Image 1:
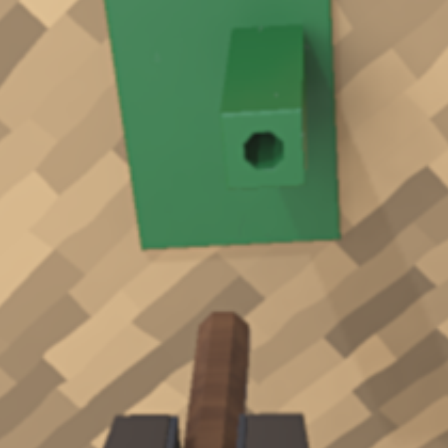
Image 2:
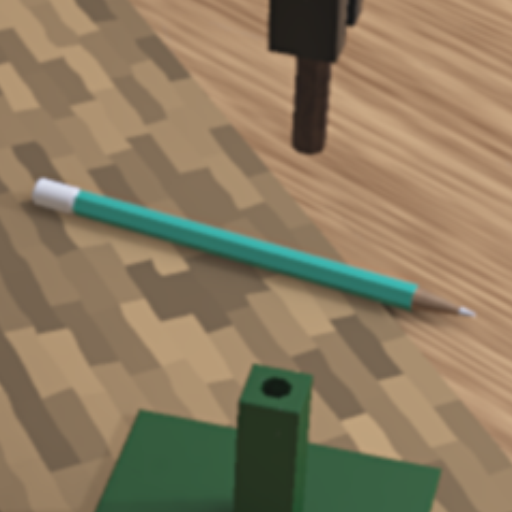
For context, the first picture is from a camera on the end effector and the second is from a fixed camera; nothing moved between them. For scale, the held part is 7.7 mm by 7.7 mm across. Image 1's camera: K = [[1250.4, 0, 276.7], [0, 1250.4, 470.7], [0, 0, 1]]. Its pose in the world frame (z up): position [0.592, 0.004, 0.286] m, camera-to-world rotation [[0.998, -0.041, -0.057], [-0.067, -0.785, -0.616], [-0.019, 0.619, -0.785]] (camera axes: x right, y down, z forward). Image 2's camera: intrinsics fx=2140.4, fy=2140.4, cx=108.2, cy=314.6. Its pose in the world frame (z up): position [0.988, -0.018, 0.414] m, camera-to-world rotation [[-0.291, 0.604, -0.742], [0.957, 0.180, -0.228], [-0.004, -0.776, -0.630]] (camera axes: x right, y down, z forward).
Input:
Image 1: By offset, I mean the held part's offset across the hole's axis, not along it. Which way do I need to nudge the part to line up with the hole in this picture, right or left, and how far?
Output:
Right, 4.1 mm

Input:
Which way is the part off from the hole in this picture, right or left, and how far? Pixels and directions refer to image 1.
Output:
Left, 4.1 mm

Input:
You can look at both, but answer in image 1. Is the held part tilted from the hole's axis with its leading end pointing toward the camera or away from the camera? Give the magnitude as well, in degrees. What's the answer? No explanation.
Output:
0.0°

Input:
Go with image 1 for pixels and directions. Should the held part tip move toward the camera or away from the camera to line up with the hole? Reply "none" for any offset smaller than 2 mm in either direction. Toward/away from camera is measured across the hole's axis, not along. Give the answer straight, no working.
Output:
away

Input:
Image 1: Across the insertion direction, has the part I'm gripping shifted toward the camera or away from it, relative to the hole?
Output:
It has shifted toward the camera.

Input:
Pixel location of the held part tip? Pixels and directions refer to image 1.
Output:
[224, 333]

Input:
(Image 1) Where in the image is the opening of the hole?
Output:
[263, 151]

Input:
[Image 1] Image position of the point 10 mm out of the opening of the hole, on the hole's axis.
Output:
[262, 172]

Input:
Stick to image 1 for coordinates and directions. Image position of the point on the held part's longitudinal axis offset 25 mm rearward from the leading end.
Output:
[215, 431]

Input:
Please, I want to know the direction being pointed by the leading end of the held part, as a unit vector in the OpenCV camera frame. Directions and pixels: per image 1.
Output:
[0.02, -0.62, 0.79]

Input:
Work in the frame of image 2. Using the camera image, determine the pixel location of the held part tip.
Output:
[308, 146]

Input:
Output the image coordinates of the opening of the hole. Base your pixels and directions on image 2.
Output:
[275, 387]

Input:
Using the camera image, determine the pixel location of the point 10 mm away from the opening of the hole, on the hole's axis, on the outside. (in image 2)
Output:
[277, 357]

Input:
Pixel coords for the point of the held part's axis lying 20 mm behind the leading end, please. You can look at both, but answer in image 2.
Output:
[313, 74]

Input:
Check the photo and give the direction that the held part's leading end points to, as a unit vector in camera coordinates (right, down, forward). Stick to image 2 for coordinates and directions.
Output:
[0.00, 0.78, 0.63]

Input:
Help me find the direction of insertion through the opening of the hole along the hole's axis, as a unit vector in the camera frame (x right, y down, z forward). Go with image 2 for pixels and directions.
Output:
[0.00, 0.78, 0.63]

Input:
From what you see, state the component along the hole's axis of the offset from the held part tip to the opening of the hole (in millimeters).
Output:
73.5 mm

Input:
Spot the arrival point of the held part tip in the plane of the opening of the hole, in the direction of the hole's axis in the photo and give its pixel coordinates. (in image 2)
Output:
[293, 381]

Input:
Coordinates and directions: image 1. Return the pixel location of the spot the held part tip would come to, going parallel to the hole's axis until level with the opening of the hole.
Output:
[244, 134]
